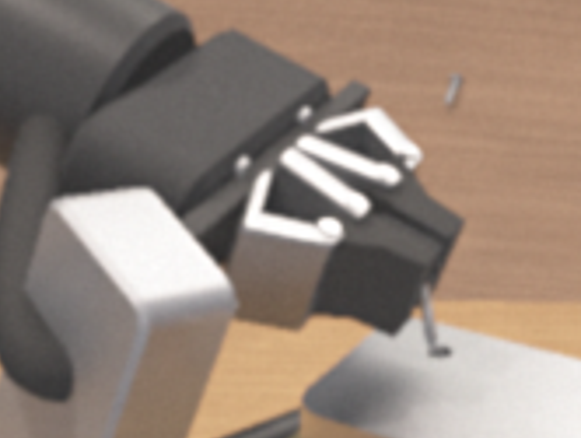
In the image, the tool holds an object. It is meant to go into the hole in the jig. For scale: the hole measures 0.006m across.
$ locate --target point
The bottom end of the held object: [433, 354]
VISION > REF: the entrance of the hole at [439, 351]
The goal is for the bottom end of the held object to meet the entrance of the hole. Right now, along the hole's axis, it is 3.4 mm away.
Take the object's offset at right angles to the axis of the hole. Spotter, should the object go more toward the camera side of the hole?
No
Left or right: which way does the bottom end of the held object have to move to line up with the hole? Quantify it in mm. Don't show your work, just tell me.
right, 1.4 mm
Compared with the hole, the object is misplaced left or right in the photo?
Left
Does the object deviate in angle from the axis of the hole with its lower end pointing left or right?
right
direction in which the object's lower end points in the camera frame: [0.12, 0.86, 0.50]
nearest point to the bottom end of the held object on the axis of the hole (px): [439, 340]
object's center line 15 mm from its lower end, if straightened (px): [434, 300]
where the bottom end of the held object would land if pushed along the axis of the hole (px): [433, 365]
